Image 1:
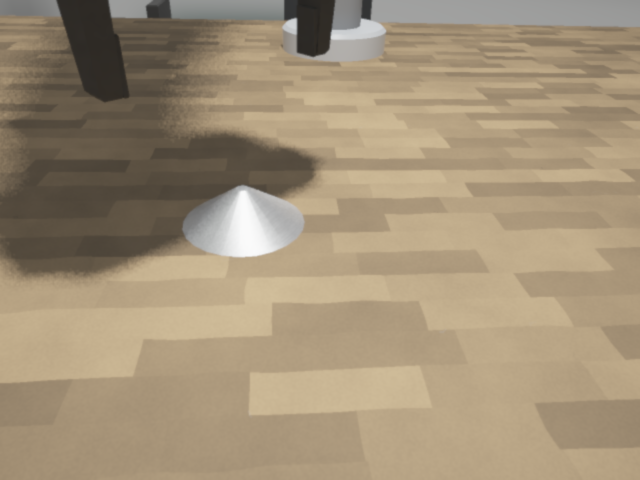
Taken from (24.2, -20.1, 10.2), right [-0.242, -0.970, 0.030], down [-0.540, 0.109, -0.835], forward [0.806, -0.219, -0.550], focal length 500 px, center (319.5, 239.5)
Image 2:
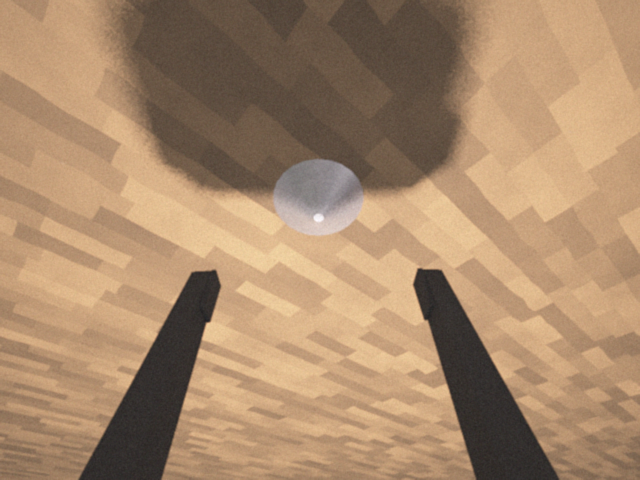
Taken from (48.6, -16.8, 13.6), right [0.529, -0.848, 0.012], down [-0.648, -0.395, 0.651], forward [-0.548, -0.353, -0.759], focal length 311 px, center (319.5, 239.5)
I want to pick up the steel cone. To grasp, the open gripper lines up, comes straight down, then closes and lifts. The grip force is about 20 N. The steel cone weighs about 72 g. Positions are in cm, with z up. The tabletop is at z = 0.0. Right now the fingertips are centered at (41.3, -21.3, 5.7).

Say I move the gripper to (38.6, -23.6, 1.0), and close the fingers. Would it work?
No

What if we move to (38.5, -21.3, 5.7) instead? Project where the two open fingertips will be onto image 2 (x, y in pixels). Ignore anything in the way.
(195, 316) and (368, 315)

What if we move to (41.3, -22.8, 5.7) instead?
(254, 290) and (441, 288)

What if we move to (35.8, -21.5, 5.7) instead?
(182, 346) and (336, 345)

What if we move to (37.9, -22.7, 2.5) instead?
(235, 280) and (374, 278)

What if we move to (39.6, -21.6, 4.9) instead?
(215, 290) and (386, 288)

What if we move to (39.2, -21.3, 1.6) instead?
(223, 242) and (366, 241)

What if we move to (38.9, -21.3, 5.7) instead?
(198, 311) and (374, 309)

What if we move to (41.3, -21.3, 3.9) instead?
(229, 245) and (404, 244)
